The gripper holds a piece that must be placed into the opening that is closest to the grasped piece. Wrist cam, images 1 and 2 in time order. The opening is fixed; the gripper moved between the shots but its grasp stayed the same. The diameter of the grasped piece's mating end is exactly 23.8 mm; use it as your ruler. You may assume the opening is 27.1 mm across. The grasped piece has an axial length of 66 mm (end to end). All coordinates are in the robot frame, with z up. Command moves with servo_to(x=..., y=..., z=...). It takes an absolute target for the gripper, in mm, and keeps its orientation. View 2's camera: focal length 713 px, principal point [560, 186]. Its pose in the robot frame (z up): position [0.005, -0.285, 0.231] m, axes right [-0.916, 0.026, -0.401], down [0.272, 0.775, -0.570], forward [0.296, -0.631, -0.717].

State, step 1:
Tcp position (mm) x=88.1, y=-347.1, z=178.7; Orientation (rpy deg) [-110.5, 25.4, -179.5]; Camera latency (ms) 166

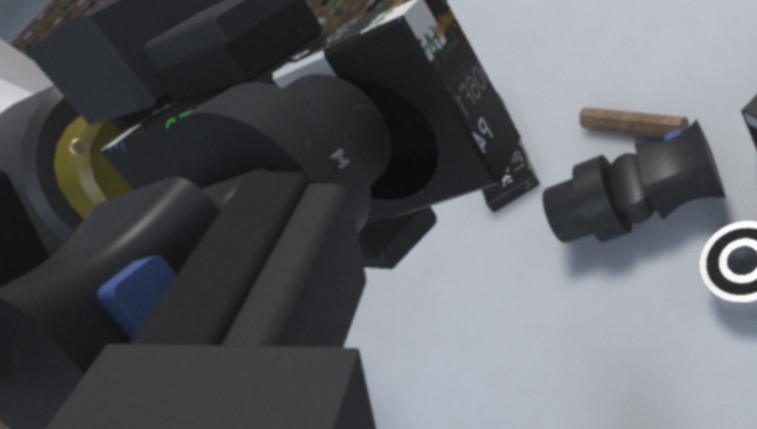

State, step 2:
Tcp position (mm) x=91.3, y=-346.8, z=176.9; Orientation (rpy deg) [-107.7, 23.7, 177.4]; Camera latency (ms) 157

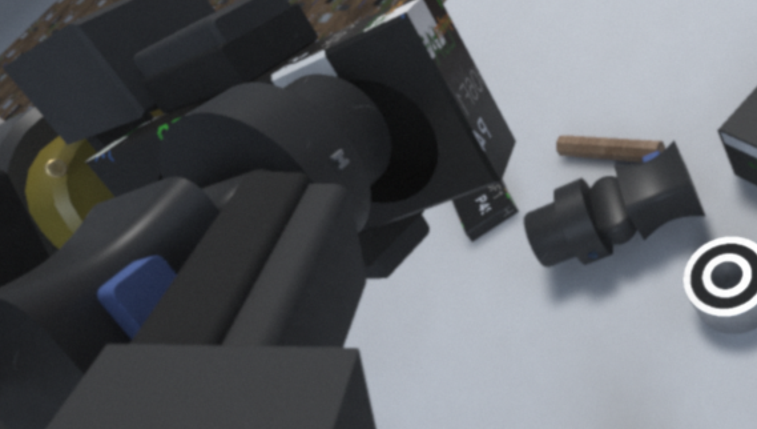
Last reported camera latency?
157 ms
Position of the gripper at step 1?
x=88.1, y=-347.1, z=178.7
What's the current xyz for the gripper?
x=91.3, y=-346.8, z=176.9
